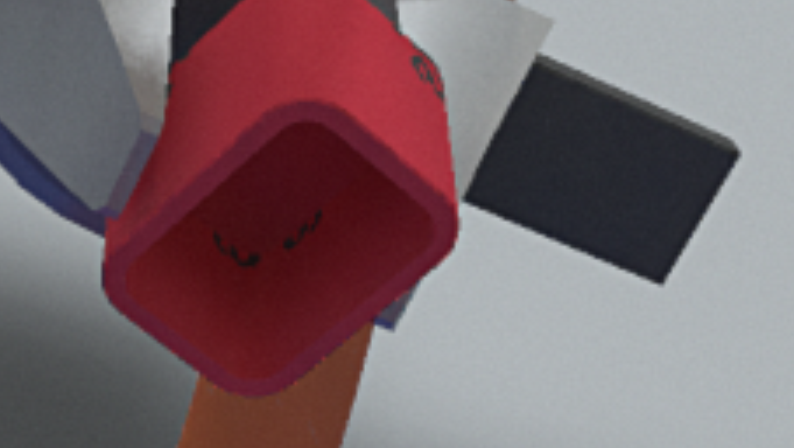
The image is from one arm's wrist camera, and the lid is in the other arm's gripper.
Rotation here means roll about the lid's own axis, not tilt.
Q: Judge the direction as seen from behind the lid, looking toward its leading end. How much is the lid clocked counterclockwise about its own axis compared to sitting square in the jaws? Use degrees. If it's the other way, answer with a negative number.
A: 18
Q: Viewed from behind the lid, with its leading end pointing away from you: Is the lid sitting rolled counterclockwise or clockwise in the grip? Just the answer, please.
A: counterclockwise
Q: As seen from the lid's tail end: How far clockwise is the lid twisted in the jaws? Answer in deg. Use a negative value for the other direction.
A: -18
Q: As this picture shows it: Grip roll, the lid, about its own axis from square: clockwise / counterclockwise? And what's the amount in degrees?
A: clockwise, 18°
